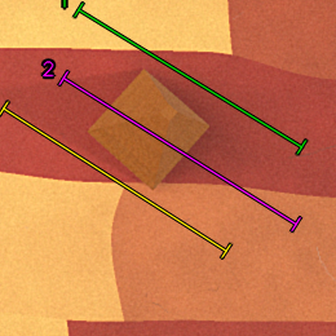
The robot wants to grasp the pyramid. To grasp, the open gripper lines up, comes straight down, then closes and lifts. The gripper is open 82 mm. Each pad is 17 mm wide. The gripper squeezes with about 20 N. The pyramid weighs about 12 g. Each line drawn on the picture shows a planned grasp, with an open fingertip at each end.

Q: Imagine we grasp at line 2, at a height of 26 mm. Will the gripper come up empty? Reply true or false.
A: false
